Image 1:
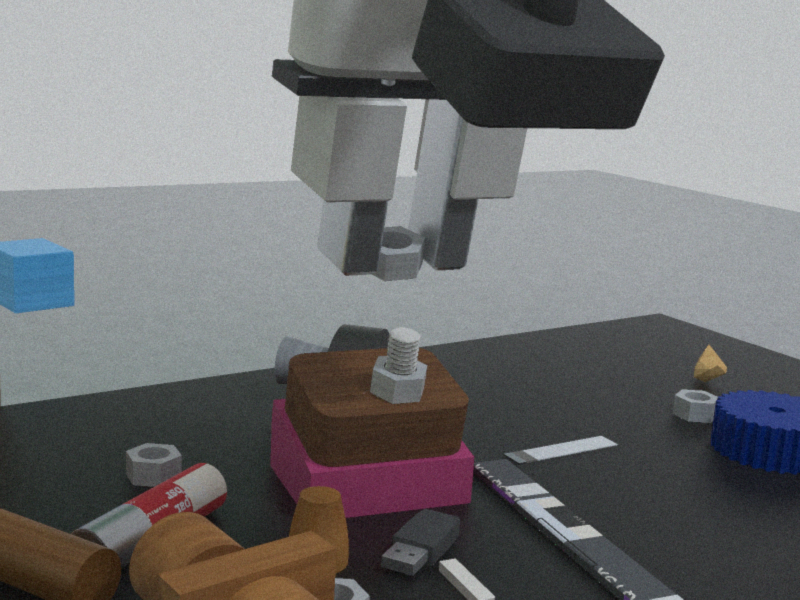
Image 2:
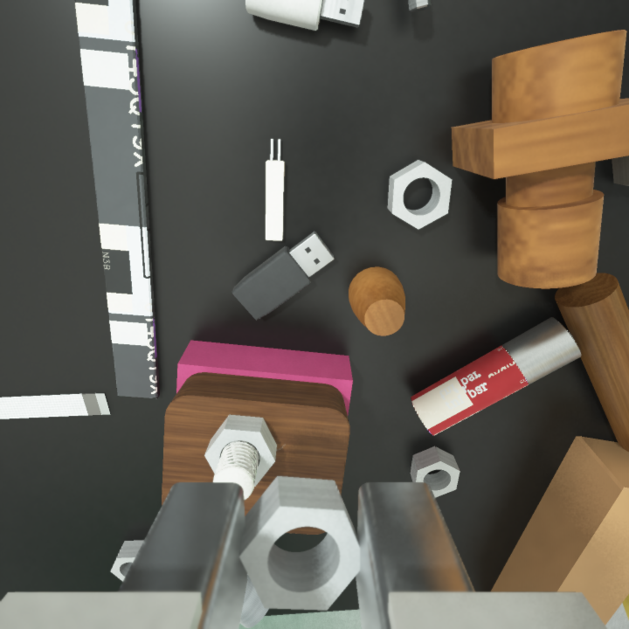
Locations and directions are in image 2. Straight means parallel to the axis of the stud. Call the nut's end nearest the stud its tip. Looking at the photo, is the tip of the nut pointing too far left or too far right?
It's pointing too far left.
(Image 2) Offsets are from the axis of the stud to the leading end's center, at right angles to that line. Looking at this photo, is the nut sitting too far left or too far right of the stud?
It's sitting too far right.
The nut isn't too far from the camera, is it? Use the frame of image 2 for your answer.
No, it isn't.
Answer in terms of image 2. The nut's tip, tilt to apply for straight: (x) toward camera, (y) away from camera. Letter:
x
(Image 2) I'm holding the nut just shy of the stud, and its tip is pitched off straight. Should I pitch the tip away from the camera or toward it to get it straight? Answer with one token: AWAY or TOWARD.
TOWARD
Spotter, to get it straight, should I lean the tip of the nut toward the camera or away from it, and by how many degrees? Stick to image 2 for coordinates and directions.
Toward the camera, 5°
